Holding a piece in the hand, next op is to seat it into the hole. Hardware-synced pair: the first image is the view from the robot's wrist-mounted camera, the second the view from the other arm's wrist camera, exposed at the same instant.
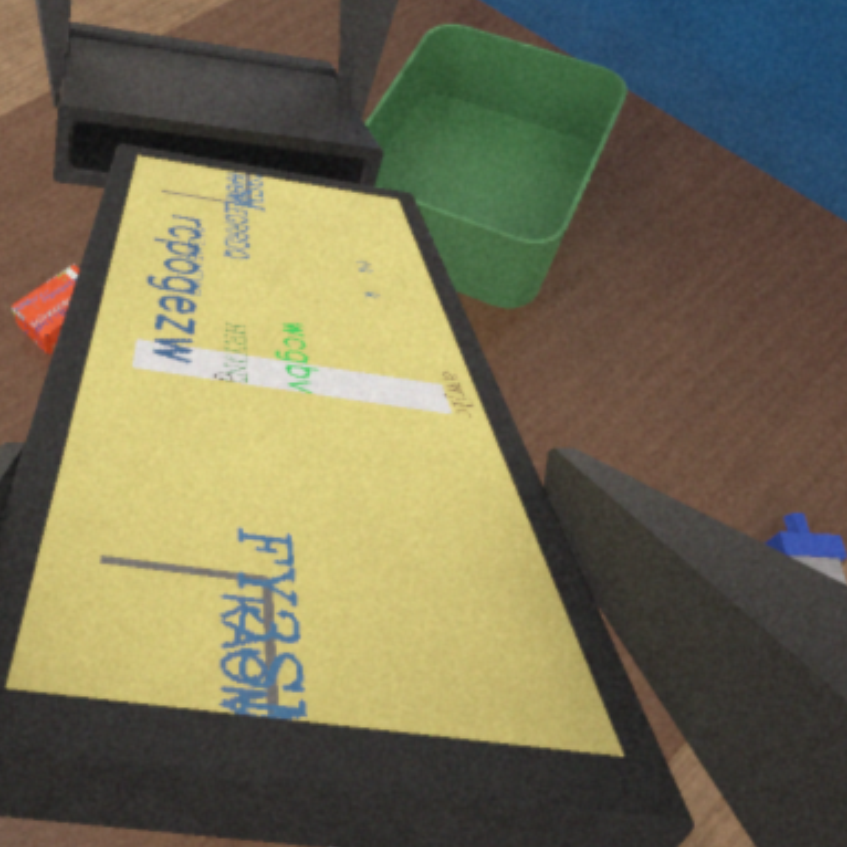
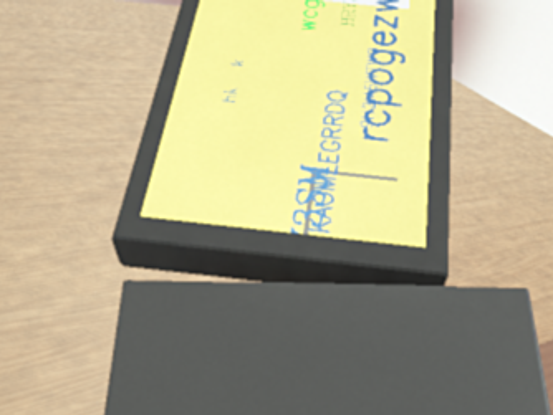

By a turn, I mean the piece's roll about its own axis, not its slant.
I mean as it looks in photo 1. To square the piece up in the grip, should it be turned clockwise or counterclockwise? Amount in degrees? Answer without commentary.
9° counterclockwise
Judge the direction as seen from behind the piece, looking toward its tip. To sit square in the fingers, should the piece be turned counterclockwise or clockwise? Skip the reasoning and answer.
counterclockwise
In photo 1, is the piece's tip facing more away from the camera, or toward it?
away
